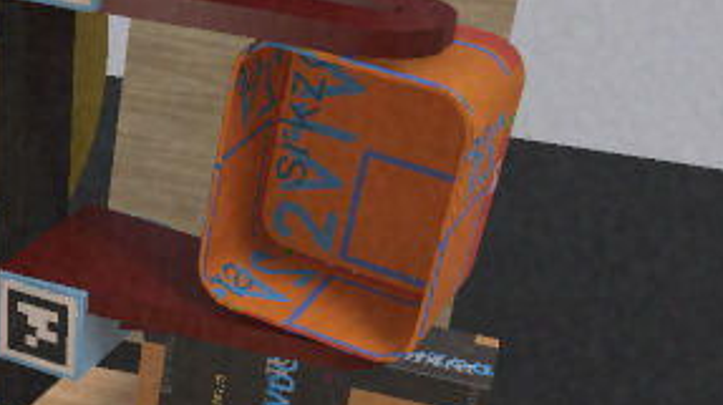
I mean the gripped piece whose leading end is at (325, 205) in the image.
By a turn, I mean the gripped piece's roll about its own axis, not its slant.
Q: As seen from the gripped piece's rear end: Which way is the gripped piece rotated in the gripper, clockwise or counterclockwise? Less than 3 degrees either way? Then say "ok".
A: counterclockwise

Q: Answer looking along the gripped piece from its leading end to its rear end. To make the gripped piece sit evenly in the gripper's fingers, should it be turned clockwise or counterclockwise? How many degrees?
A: counterclockwise, 5 degrees

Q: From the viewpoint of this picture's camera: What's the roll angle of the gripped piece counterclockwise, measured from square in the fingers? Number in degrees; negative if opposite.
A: -5
